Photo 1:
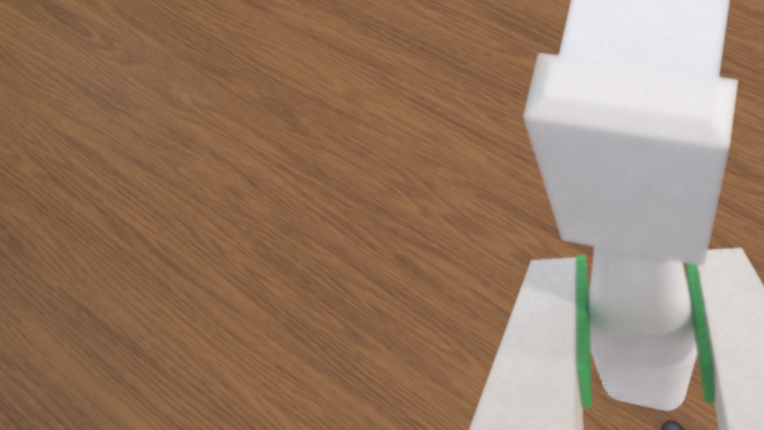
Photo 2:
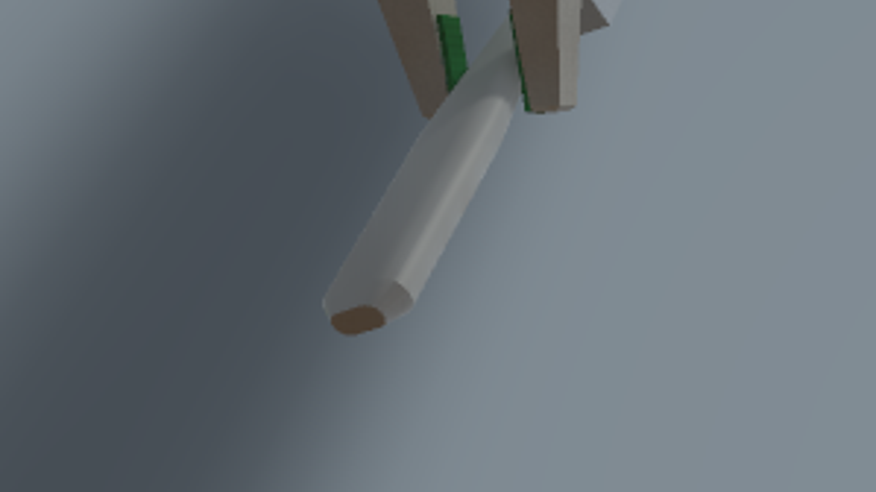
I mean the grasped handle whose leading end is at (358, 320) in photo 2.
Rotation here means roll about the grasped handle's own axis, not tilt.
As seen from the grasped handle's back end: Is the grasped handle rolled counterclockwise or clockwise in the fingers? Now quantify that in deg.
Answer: Clockwise, 14°

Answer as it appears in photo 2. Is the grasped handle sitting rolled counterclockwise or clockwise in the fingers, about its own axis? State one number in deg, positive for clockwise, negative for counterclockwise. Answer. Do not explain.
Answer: -14
